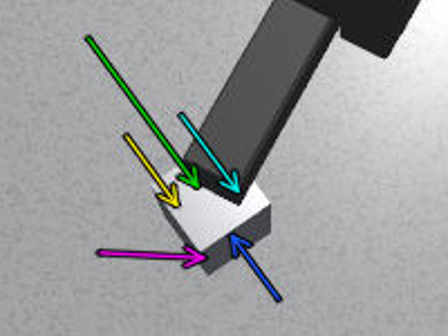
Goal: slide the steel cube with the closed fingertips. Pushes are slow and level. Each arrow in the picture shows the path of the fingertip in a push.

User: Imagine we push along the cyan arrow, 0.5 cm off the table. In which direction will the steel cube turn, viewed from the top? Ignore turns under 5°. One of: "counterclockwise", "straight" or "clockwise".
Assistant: clockwise
